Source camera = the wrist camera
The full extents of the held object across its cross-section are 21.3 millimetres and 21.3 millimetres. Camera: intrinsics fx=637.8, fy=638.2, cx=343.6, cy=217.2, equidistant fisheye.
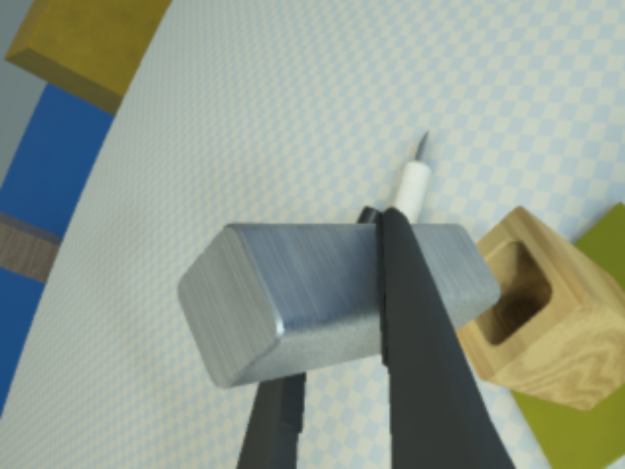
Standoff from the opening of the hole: 25.7 mm
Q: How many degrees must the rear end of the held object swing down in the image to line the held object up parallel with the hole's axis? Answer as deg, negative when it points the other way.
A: -17.3
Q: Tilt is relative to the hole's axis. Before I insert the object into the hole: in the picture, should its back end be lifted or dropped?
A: Lifted
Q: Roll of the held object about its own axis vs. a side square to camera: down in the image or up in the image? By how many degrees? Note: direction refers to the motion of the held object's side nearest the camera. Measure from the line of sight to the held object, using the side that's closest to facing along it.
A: 25.9° up
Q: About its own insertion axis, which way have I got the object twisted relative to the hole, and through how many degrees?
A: Clockwise, through 8.8 degrees.
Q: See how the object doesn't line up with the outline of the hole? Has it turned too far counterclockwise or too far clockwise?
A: clockwise
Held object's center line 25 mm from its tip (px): [386, 289]
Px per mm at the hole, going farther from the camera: 3.0
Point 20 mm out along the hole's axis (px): [462, 269]
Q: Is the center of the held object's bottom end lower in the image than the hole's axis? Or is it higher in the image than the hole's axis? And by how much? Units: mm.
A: 3.8 mm lower
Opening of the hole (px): [503, 291]
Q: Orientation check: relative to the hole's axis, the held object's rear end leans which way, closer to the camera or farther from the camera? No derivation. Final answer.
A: Closer
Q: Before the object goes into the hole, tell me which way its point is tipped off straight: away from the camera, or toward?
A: Away
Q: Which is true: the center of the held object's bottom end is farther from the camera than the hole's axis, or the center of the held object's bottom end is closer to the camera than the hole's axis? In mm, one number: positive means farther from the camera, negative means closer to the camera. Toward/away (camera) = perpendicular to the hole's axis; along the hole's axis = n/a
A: -3.5
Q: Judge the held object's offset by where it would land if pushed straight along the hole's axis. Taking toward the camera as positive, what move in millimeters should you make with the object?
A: -3.5 mm
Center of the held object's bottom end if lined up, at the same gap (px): [448, 261]
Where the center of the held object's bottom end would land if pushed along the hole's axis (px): [505, 308]
